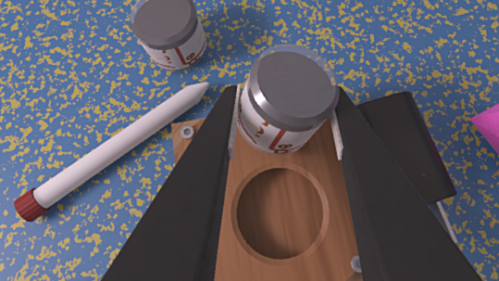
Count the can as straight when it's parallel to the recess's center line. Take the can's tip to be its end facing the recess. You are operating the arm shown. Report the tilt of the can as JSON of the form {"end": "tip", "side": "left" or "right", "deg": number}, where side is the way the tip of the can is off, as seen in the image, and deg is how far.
{"end": "tip", "side": "left", "deg": 14}

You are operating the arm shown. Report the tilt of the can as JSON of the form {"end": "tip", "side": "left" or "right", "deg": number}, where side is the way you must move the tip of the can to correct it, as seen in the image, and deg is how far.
{"end": "tip", "side": "right", "deg": 14}

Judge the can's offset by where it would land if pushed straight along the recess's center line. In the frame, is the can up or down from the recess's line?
It's up from the line in the frame.

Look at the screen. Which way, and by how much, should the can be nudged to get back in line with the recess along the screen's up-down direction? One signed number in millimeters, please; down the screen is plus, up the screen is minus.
+33 mm

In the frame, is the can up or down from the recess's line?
It's up from the line in the frame.

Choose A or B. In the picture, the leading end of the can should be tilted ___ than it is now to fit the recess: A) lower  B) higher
B

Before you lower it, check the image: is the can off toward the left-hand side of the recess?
Yes
